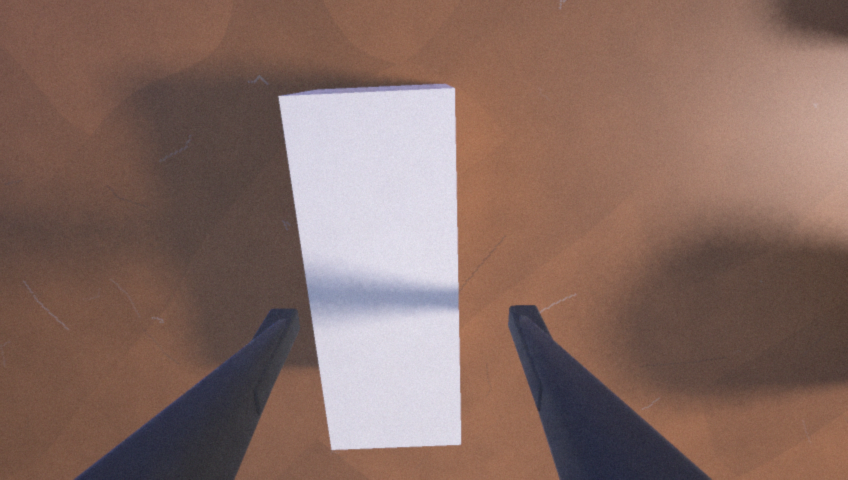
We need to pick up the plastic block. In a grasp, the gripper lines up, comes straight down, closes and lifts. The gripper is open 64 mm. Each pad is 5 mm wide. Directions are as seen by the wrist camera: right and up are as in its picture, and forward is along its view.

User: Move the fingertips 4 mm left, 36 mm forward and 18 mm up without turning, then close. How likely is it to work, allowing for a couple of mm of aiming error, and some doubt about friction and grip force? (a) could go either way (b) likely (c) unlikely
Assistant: b

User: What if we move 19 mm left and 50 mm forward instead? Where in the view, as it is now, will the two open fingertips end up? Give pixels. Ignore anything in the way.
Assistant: (286, 297) and (439, 295)

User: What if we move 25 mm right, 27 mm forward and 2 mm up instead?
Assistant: (388, 299) and (563, 297)

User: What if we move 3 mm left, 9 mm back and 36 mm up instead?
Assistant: (280, 199) and (504, 196)

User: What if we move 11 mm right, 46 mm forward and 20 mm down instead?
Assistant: (356, 349) and (512, 347)

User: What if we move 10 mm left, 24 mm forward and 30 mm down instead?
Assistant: (289, 390) and (467, 387)

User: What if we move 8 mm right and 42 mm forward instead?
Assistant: (347, 300) and (507, 298)

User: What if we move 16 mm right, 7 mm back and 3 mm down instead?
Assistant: (348, 332) and (568, 329)
